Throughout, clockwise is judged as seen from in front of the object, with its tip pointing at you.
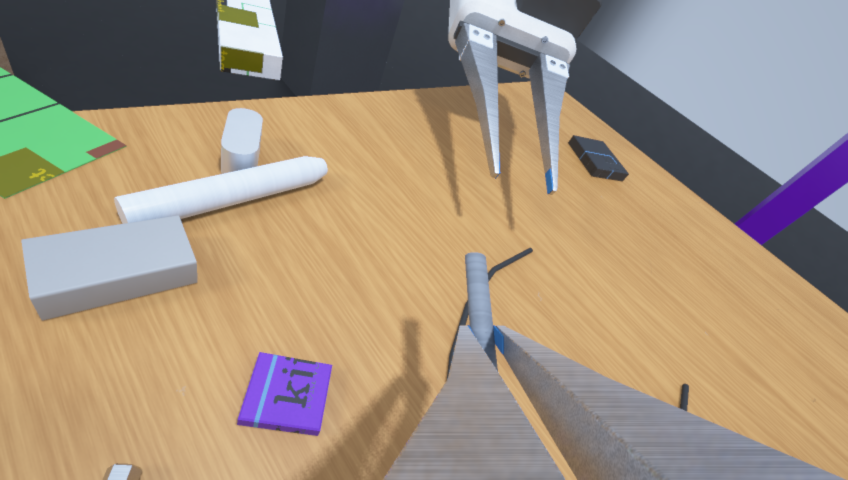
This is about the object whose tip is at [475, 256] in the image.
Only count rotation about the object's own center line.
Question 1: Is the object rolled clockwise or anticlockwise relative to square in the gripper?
anticlockwise
